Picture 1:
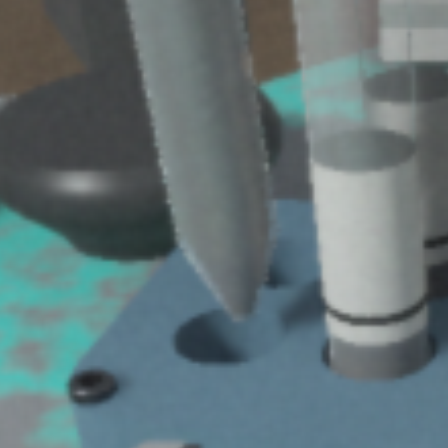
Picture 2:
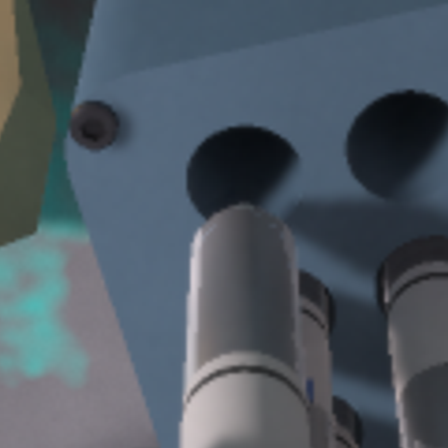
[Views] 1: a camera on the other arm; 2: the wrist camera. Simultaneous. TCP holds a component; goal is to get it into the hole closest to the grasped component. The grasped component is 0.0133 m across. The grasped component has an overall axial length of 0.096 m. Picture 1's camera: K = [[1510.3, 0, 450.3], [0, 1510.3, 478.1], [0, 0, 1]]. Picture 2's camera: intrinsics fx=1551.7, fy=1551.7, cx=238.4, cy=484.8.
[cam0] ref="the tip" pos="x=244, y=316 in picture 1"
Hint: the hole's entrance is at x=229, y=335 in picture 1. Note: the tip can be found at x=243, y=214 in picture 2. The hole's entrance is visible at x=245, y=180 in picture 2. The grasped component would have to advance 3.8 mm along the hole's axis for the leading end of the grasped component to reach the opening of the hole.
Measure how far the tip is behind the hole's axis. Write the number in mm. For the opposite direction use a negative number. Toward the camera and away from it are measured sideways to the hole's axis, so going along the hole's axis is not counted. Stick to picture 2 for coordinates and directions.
3

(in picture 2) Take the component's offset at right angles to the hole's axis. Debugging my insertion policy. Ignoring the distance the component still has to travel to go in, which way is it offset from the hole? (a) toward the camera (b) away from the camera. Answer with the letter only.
b

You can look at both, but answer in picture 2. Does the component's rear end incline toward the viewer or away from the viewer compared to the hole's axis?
Toward
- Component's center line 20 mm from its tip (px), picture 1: x=217, y=178
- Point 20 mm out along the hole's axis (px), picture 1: x=210, y=202
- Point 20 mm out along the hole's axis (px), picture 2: x=243, y=256
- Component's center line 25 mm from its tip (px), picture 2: x=244, y=304
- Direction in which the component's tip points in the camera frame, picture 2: [0.00, -0.57, 0.82]
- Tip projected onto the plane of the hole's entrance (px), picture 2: x=244, y=200
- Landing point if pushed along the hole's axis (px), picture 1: x=247, y=340
